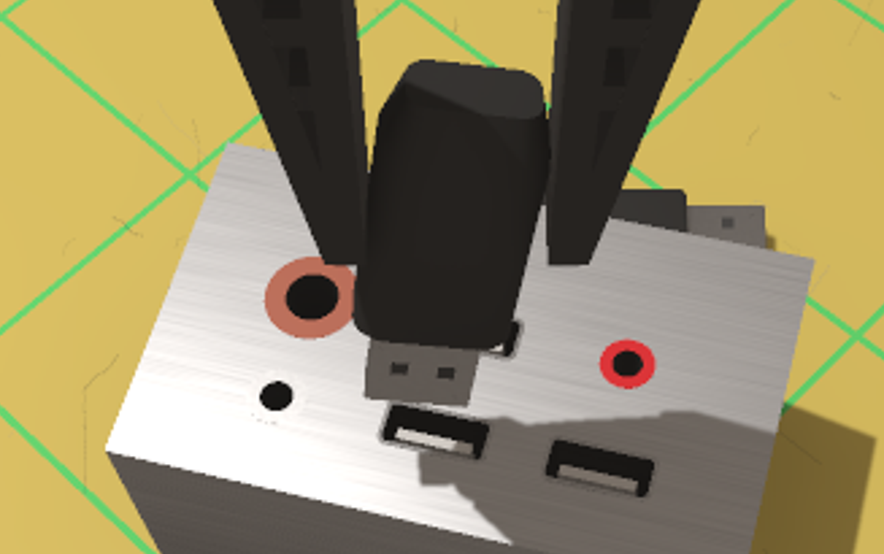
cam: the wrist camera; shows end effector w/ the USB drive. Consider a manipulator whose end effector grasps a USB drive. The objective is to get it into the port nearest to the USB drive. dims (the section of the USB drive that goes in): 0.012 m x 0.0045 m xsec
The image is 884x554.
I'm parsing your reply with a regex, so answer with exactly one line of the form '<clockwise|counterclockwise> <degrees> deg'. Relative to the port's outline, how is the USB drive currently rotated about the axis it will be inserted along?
counterclockwise 15.8 deg

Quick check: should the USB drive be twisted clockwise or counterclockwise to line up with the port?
clockwise

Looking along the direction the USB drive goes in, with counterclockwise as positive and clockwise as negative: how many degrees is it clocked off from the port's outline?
15.8°

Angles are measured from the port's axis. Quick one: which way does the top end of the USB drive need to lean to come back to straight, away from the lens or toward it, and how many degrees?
Toward the lens, 12.0°

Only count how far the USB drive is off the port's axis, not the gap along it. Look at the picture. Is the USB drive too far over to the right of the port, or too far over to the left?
left

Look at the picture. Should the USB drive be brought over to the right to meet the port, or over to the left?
right

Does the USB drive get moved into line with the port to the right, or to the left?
right

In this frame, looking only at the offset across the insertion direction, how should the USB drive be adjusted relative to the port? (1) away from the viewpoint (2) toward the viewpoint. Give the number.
1

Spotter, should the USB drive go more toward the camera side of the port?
No

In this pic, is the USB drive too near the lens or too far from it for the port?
Too near

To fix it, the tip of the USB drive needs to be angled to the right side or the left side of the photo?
It needs to be angled to the right side.
